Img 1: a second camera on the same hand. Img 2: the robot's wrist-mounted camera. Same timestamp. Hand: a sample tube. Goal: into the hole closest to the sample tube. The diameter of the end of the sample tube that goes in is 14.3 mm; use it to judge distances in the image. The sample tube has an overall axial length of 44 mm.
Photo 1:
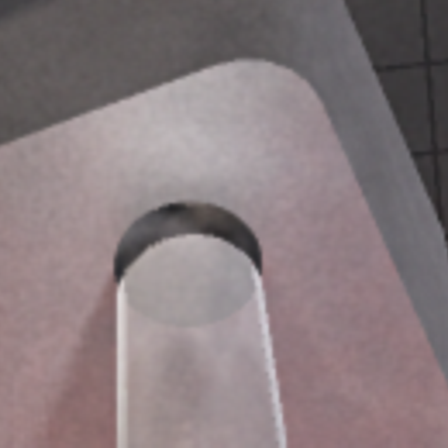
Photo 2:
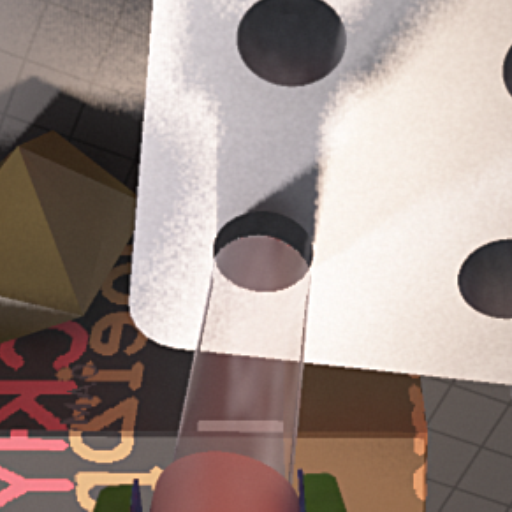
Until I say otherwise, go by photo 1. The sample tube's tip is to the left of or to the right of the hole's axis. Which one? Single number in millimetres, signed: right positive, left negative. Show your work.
Leading end at (189, 294), hole at (188, 265)
Gap along the axis ≈ 3.9 mm
Pushed straight in, it lands at (189, 267)
Its miss has a component of 1.5 px right
Scale that way ≈ 9.98 px/mm
Offset = 1.5 / 9.98 = 0.2 mm
So: +0.2

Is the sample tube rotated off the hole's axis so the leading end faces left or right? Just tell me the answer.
left

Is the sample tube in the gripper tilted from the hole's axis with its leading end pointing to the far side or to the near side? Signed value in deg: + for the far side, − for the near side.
+4
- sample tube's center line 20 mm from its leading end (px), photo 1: (201, 437)
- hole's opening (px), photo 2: (263, 252)
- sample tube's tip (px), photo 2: (262, 270)
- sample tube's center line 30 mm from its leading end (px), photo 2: (233, 461)
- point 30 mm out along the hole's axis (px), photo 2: (256, 428)
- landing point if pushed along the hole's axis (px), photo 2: (263, 250)
